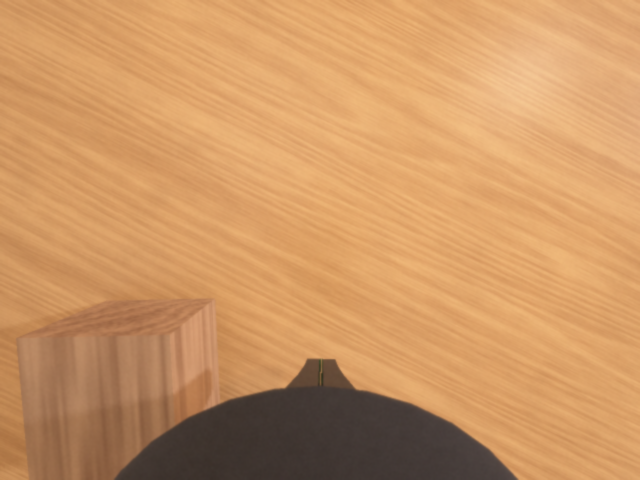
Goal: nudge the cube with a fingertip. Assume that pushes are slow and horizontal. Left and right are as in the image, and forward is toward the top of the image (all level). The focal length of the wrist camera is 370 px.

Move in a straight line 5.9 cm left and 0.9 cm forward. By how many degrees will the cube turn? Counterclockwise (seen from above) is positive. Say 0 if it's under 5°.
12

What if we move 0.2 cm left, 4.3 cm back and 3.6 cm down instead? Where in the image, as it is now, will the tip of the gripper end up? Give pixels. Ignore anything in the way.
[317, 420]

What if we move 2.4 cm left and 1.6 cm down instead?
[265, 352]

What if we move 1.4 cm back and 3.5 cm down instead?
[321, 366]

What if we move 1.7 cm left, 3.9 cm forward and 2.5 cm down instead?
[284, 261]

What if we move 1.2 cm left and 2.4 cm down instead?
[294, 345]

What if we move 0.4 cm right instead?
[330, 368]
